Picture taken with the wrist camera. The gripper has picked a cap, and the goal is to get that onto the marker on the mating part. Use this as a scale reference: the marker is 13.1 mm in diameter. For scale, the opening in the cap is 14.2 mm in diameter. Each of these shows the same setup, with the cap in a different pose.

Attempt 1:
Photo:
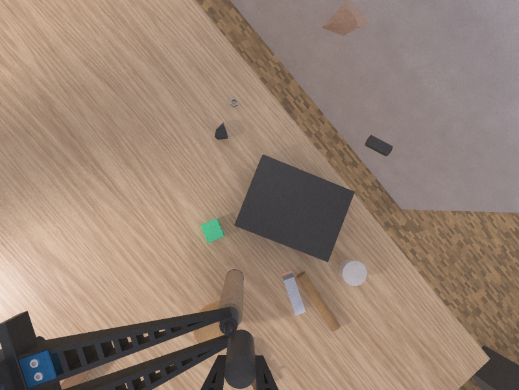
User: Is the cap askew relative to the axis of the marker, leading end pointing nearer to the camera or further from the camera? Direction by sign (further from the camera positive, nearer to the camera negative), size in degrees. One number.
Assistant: 0
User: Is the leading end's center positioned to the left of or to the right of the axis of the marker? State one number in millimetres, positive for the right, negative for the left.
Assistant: 8.6
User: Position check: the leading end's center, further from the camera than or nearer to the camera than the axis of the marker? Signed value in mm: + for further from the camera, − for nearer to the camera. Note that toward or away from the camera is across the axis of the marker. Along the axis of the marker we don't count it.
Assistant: 5.0
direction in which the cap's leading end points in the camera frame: [-0.04, 0.01, 1.00]

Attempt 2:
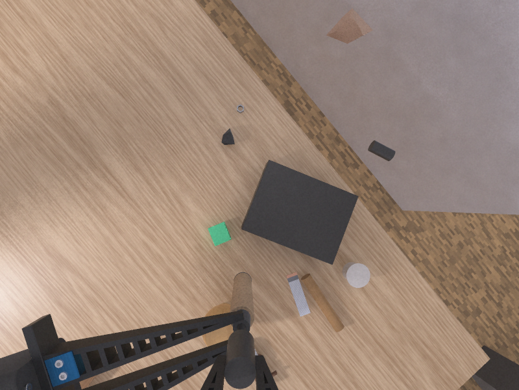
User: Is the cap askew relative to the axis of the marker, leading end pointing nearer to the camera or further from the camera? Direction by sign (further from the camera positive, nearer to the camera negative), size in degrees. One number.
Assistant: 0
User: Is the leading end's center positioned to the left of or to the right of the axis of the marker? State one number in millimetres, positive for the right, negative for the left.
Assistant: 0.0
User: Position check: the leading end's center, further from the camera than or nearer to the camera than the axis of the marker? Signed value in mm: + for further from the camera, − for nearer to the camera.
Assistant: 0.0
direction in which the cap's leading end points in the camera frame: [-0.04, 0.00, 1.00]

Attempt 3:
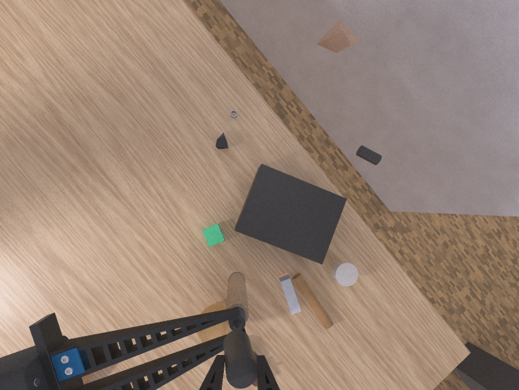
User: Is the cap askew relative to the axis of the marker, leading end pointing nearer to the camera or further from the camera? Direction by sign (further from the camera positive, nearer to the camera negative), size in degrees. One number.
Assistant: 0
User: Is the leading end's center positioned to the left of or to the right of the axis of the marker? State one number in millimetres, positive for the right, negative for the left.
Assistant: -0.5
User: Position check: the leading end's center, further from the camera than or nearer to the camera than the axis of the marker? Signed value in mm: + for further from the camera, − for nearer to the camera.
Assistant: -2.7
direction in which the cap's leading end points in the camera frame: [-0.15, 0.01, 0.99]

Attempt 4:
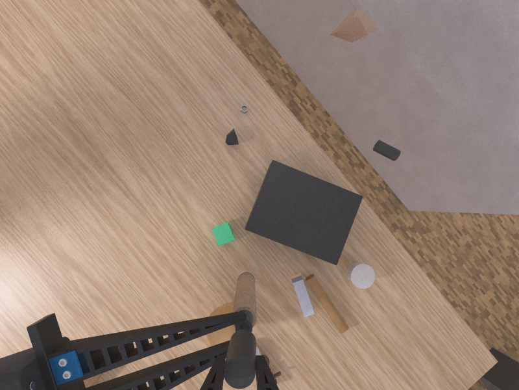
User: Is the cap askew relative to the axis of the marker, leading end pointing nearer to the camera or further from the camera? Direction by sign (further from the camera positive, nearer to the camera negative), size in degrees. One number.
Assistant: 0
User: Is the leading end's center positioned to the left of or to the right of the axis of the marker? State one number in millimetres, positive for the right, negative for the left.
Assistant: 0.1
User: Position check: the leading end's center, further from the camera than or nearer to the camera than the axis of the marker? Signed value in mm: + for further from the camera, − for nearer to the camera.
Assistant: -0.1
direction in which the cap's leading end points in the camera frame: [0.02, 0.00, 1.00]

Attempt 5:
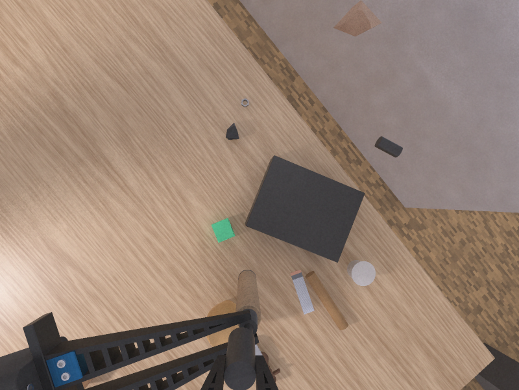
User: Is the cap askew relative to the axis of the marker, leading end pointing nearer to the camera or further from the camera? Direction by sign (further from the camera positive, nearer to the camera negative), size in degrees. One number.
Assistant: -6
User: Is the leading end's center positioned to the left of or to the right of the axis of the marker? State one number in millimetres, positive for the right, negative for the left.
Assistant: -4.4
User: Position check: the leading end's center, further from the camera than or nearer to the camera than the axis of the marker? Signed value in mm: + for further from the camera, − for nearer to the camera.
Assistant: 0.1
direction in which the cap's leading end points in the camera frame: [-0.02, -0.11, 0.99]

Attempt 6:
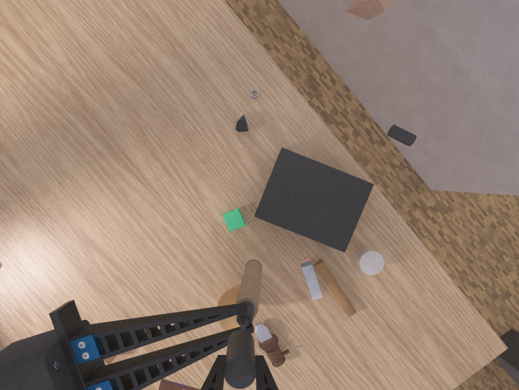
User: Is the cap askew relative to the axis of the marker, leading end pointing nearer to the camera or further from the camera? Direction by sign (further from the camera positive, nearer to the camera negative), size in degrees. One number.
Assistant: 6
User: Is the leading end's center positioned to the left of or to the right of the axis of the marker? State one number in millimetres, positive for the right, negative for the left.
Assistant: 0.5
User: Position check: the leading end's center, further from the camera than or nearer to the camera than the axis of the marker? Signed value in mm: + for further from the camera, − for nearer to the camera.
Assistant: -1.9
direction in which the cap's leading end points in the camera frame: [-0.04, 0.00, 1.00]
